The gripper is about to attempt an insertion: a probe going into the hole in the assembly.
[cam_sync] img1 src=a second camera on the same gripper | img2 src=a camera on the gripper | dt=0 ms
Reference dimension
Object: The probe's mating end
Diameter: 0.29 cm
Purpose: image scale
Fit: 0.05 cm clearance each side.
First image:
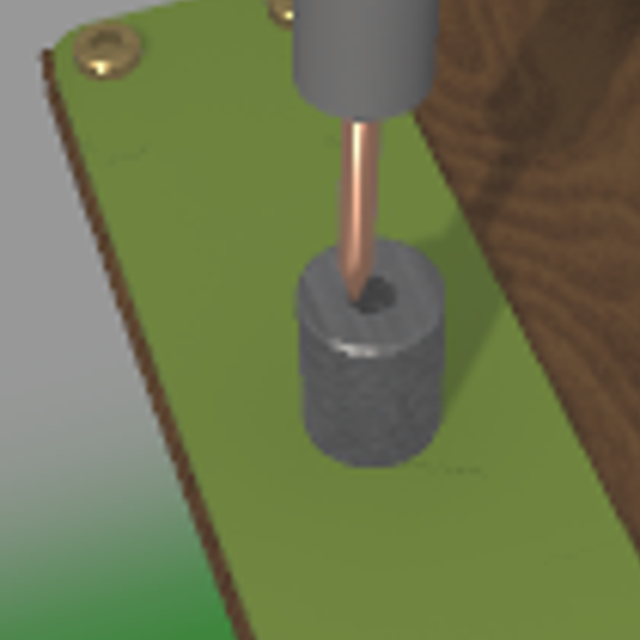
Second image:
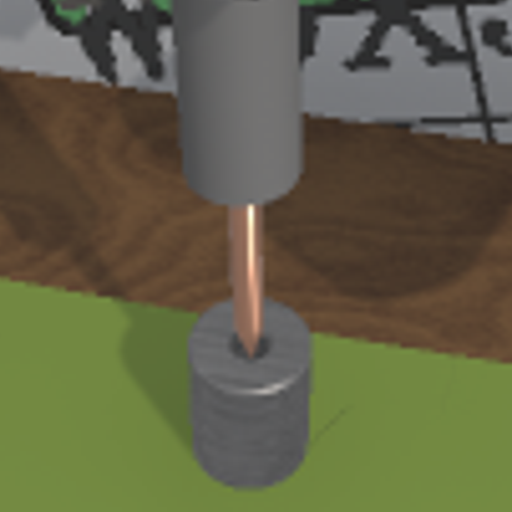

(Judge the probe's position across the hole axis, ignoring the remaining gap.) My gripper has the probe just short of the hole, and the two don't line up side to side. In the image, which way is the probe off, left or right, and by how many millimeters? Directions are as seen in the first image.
Left, 1.3 mm
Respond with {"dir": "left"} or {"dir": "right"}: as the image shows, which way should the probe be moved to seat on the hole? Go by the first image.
{"dir": "right"}
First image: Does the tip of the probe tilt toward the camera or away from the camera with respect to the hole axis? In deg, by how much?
Toward, 4 degrees
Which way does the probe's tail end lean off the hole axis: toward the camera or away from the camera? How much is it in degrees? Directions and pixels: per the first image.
Away, 4 degrees
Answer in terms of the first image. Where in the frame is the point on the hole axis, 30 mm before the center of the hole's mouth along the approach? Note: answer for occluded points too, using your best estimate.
(368, 21)
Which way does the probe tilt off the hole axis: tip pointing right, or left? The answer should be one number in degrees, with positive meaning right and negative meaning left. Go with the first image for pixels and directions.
-2
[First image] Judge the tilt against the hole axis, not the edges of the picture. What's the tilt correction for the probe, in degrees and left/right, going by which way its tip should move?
2° right
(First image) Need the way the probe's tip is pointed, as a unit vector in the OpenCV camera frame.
[-0.04, 0.78, 0.62]
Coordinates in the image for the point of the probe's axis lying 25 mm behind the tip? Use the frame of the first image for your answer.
(363, 64)
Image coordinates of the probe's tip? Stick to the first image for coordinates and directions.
(354, 299)
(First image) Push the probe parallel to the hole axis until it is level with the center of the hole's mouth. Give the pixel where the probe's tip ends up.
(354, 300)
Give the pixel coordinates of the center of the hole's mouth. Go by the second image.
(250, 342)
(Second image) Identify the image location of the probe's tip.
(250, 354)
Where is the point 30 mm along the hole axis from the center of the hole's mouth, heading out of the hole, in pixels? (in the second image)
(251, 118)
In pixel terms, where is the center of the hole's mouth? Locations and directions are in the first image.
(370, 291)
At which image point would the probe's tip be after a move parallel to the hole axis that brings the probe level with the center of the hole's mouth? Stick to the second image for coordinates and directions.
(250, 355)
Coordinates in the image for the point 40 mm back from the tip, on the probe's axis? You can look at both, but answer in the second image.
(235, 18)
